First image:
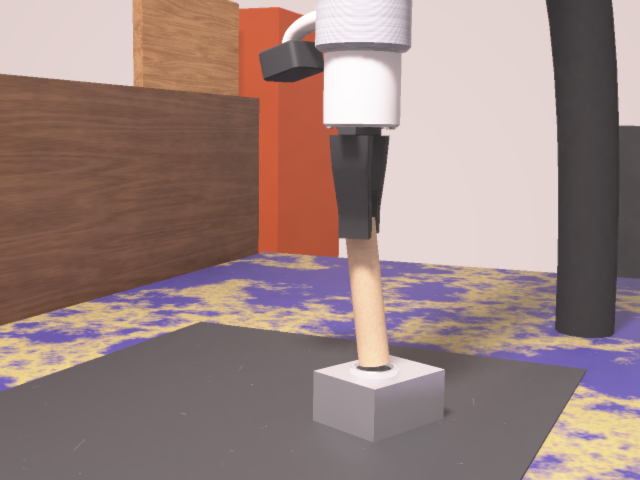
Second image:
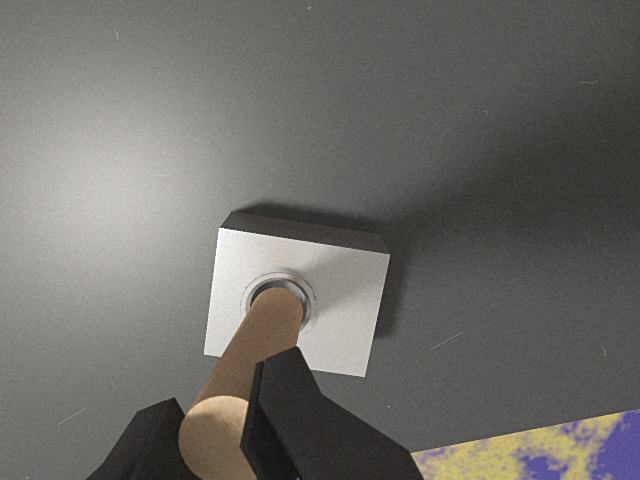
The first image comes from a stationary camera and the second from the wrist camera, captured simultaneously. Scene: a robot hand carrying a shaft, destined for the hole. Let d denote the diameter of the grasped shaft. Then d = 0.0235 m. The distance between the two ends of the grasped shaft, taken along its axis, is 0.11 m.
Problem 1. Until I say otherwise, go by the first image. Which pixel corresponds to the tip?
[374, 362]

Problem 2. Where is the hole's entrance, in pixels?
[373, 366]

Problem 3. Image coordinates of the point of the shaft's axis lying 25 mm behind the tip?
[371, 330]

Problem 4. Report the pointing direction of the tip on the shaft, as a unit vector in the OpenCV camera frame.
[0.11, 0.99, 0.10]

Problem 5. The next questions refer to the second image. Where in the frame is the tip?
[277, 312]

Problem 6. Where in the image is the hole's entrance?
[278, 308]

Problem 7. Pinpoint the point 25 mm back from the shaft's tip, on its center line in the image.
[270, 329]

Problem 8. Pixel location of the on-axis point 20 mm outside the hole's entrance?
[275, 326]

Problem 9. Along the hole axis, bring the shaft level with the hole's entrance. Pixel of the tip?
[277, 310]

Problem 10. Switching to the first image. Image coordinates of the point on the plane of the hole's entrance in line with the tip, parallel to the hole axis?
[374, 366]

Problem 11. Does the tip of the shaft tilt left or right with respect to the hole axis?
right

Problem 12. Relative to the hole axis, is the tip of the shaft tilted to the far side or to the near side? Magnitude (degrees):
0.8° to the near side

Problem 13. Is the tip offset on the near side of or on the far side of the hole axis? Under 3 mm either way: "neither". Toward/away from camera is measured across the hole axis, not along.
neither
